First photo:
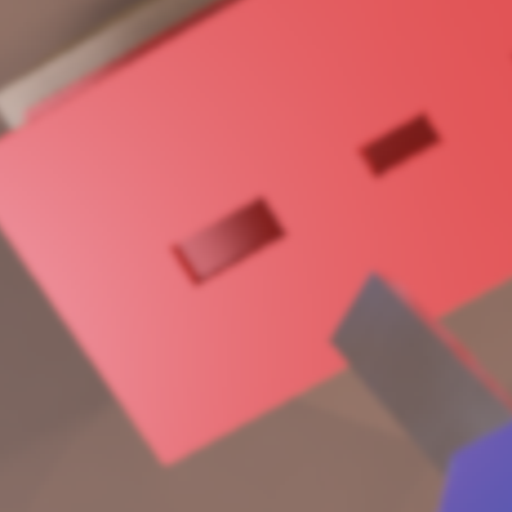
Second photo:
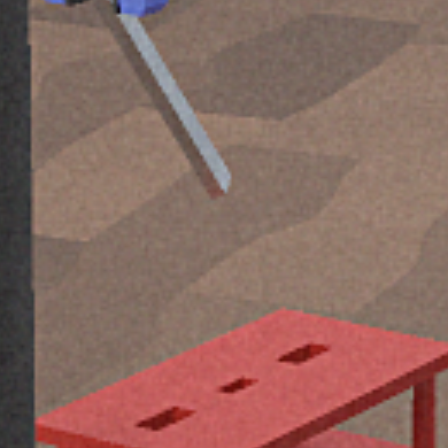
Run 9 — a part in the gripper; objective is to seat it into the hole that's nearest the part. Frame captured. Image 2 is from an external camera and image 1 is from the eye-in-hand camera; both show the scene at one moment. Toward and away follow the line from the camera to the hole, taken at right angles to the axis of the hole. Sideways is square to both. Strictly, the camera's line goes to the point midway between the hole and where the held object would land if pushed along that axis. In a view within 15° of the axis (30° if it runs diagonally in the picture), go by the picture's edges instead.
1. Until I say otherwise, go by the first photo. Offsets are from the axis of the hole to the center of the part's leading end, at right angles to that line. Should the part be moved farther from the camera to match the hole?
No
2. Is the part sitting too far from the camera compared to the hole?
Yes
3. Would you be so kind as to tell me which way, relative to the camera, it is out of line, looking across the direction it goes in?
Away from the camera
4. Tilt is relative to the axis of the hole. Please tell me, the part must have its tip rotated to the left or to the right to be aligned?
To the right.
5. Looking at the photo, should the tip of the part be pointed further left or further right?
It should be pointed further right.
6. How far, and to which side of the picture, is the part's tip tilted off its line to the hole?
29° to the left
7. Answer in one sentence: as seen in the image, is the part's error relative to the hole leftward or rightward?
Its error is rightward.
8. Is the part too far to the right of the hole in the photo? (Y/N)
Y
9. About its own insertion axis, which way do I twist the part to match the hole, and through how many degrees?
Clockwise, through 25 degrees.
